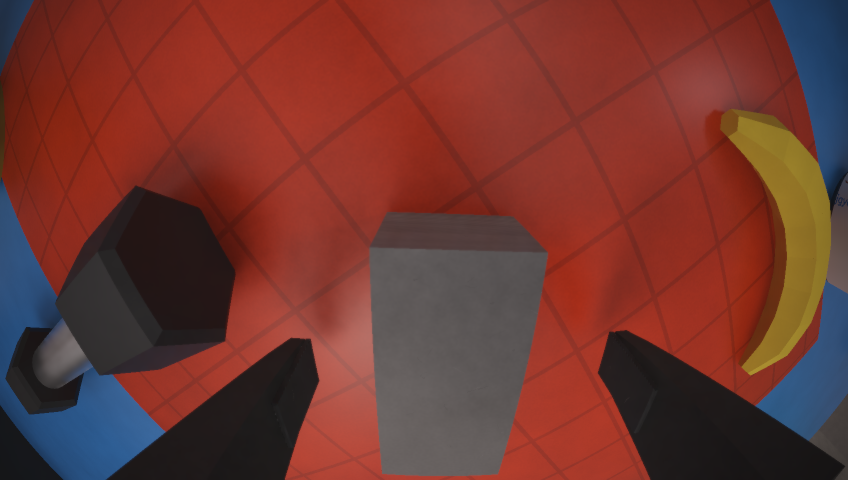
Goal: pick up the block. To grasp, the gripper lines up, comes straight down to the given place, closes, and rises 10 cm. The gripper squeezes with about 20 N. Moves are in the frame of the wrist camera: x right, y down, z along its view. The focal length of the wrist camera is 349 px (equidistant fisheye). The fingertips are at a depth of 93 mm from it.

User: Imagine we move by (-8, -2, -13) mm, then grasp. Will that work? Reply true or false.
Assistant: true

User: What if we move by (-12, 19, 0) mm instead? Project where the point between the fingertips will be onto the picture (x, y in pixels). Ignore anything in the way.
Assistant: (423, 420)

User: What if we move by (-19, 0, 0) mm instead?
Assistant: (396, 363)

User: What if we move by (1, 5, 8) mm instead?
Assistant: (465, 370)
